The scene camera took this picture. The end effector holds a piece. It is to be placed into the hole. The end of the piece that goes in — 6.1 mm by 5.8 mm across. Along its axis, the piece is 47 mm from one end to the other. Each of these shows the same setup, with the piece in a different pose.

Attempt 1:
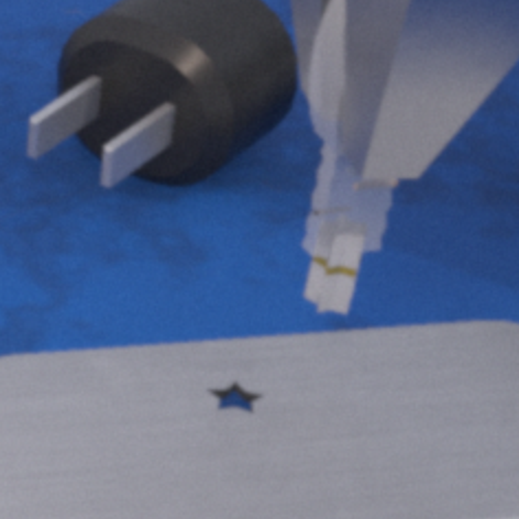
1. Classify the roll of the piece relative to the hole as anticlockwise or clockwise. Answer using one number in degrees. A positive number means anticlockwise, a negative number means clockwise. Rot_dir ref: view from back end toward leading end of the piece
+9

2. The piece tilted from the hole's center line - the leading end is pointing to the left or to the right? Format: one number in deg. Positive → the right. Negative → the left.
-3

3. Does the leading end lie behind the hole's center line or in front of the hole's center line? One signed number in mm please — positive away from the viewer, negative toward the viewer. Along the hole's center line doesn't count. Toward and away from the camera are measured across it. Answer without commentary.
+8.7
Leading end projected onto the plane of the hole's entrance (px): (316, 373)

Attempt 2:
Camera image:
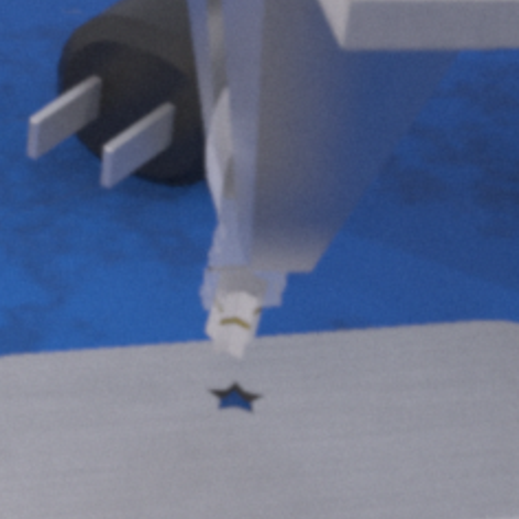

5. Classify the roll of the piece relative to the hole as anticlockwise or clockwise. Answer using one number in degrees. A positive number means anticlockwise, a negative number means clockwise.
-3

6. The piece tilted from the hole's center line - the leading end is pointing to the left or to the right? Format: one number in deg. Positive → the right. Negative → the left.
-4

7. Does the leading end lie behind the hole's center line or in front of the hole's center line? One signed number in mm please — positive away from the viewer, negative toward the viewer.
-0.8
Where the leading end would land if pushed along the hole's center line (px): (220, 399)

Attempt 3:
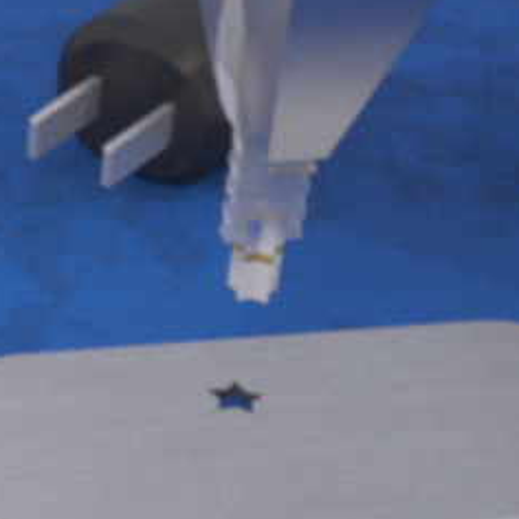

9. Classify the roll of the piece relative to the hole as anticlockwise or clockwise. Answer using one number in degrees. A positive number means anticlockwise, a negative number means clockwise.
0

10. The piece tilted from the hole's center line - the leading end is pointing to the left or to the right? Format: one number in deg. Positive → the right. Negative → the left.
0

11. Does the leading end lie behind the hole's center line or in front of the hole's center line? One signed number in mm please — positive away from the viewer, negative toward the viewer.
0.0
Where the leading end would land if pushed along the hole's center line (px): (235, 397)
